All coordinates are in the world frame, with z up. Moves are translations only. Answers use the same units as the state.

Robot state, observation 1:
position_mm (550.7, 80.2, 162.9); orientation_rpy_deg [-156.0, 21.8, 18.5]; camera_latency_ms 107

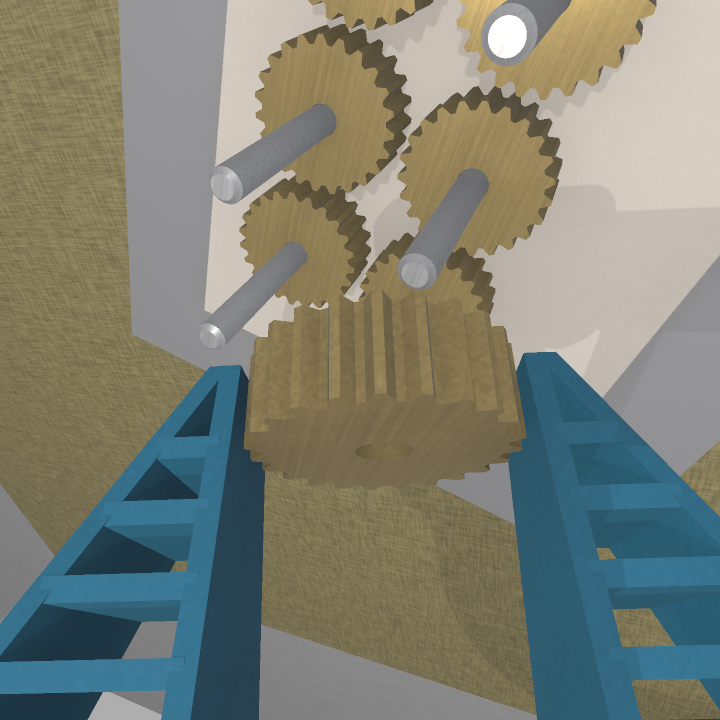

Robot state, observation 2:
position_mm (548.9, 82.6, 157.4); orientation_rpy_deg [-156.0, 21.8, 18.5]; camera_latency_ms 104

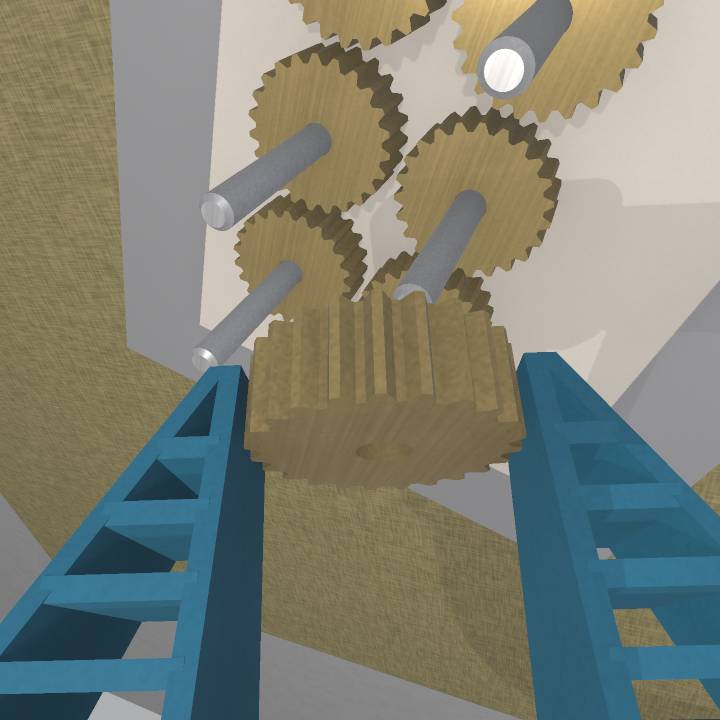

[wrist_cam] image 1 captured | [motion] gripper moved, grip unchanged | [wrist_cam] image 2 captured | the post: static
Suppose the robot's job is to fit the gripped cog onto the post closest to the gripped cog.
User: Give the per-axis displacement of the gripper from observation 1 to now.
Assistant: (-1.8, 2.4, -5.5)

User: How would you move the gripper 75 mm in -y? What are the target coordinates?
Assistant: (548.9, 7.6, 157.4)
